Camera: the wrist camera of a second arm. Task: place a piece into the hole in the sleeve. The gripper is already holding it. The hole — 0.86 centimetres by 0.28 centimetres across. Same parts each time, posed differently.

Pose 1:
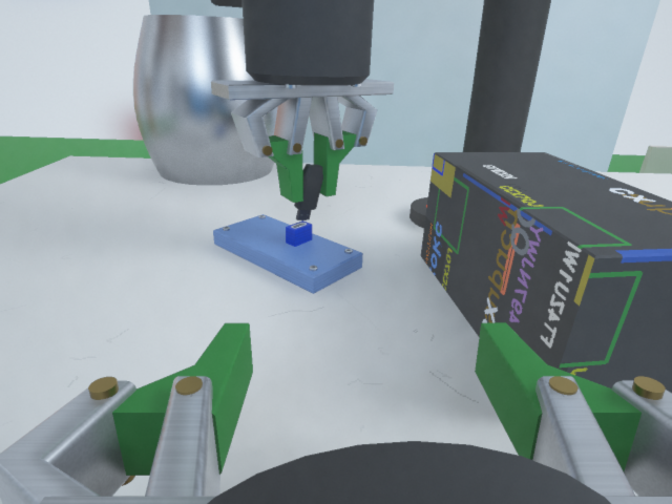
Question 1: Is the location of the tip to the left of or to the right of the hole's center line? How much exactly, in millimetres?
Right, 1.9 mm
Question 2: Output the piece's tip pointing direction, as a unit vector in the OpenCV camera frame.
[-0.23, 0.87, 0.43]

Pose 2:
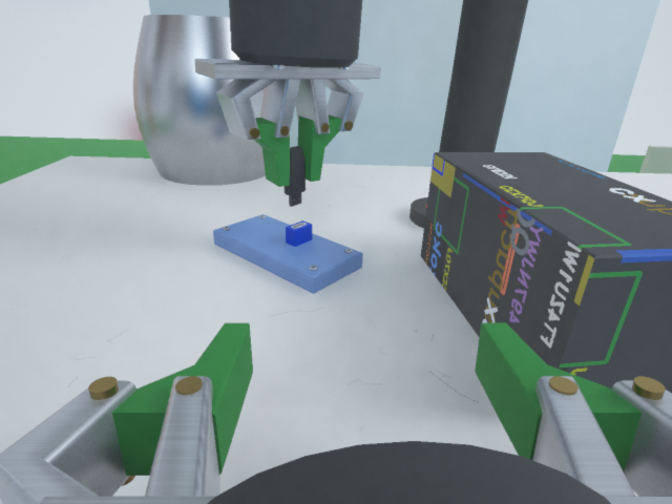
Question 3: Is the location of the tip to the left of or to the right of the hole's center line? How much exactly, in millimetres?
Left, 1.7 mm
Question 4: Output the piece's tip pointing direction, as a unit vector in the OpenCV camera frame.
[-0.01, 0.88, 0.48]

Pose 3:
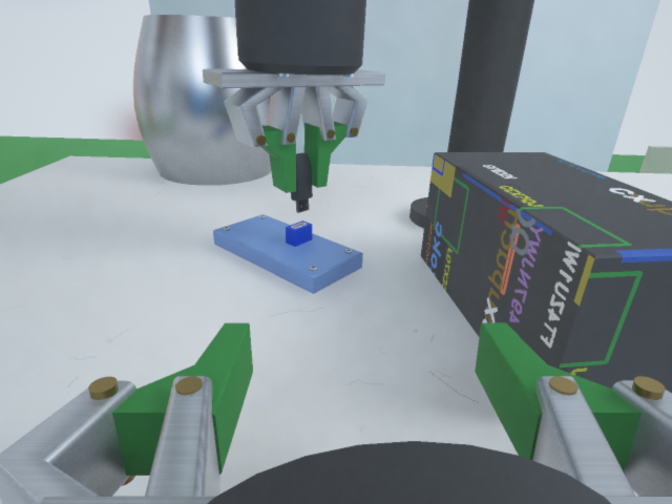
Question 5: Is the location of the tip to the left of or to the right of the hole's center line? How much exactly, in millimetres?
Right, 2.2 mm
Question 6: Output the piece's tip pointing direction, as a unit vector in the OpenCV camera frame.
[0.04, 0.92, 0.38]

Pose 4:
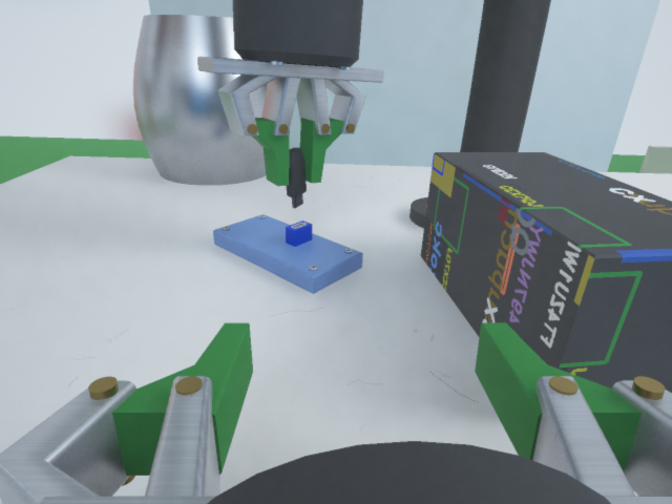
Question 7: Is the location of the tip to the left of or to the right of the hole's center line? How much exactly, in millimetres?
Left, 0.4 mm
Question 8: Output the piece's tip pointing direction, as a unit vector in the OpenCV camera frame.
[0.03, 0.87, 0.49]

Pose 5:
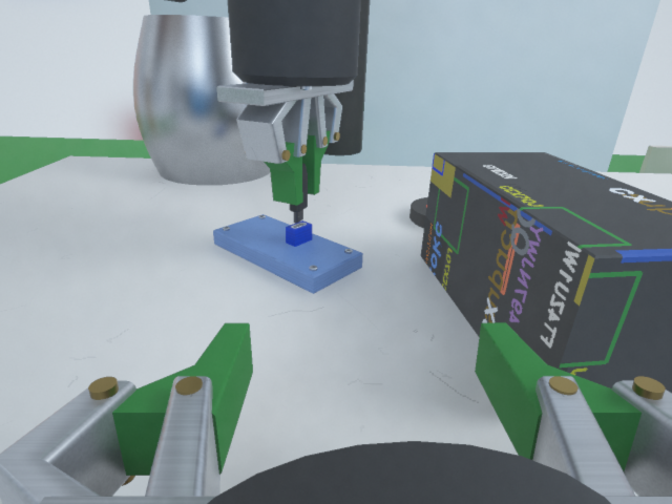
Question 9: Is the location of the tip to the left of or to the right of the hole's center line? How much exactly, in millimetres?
Left, 0.1 mm
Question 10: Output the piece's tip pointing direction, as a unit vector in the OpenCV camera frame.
[-0.03, 0.90, 0.43]
